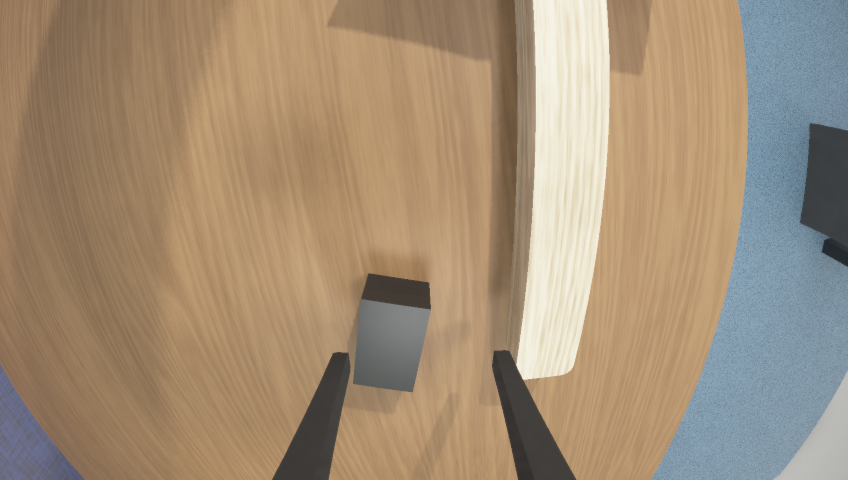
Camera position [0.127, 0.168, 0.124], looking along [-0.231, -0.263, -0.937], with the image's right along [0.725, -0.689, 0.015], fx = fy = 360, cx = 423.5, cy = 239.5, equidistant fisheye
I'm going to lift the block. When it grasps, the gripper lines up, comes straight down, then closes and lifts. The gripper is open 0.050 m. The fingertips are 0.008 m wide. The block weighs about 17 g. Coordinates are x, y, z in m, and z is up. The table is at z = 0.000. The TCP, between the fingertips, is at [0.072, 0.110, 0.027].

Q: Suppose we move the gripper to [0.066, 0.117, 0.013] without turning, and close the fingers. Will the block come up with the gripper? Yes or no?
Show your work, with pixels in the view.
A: Open fingertips: [330, 334] and [462, 334]
Their height above the table: 0.013 m
Way in: clear.
The fingers overlap it by 0.007 m from their tips.
Width at the pads: 0.024 m
Once gripped, the pads press on it about 10° from head-on.
Weight: about 17 g
Center of mass: [390, 334], 0.002 m horizontally from the middle of where it's gripped
The pads can hold that.
Answer: Yes
